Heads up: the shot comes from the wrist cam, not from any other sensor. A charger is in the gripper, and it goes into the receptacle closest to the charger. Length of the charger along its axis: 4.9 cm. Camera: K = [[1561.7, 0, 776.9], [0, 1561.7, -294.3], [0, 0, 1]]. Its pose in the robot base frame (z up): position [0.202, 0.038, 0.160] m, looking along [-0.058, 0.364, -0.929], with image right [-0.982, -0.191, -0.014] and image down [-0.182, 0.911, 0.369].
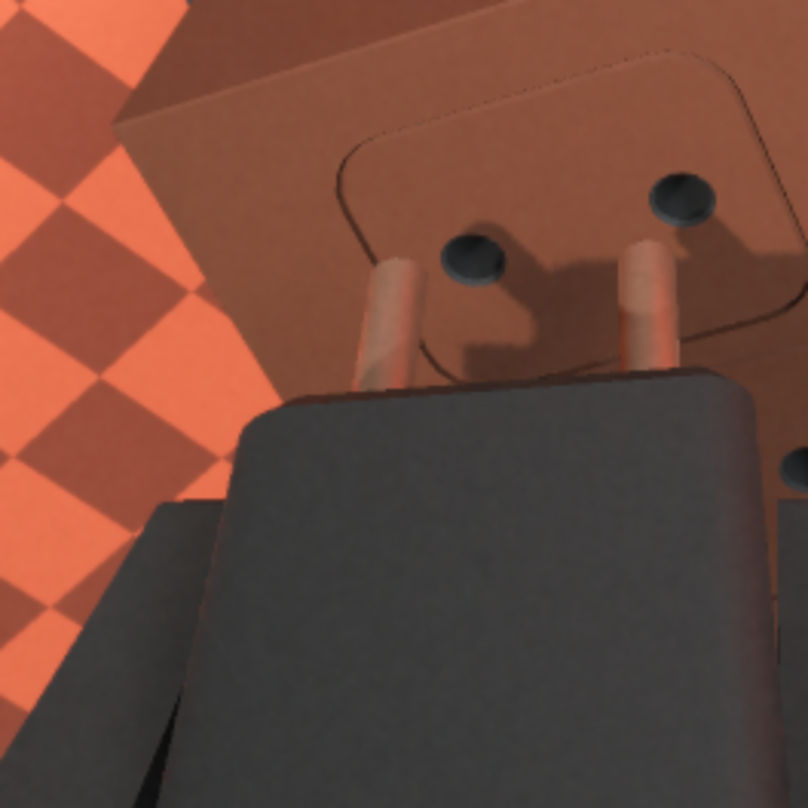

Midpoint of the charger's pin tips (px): [524, 262]

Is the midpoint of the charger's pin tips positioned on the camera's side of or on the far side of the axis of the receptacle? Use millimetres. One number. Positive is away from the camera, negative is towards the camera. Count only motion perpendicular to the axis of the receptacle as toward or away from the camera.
-3

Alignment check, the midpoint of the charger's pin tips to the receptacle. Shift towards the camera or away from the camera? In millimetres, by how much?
Away, 3 mm
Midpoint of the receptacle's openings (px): [576, 230]
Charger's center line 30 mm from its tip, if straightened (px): [442, 613]

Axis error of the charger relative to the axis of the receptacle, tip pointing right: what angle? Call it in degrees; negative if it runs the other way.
-8

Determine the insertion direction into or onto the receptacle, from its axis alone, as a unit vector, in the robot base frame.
[0.00, 0.00, -1.00]

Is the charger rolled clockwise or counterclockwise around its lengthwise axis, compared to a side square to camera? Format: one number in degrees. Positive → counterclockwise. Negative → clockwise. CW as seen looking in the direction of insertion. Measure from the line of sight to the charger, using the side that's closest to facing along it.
7
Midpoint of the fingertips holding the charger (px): [520, 525]

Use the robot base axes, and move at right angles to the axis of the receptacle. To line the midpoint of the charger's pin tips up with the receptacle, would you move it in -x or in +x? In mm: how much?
-x, 3 mm
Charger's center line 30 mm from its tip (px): [501, 663]

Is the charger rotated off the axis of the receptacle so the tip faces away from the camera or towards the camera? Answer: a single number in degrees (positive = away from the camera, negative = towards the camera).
-8

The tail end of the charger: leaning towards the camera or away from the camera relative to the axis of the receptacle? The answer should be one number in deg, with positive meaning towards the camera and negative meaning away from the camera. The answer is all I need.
-8
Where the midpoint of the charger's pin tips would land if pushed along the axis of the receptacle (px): [541, 190]
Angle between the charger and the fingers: 9°
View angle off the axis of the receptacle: 41°

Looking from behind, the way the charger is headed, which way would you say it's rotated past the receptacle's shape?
Clockwise.
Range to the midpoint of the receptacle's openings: 13.9 cm

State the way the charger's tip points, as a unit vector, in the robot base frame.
[0.13, -0.15, -0.98]
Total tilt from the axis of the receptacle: 11°
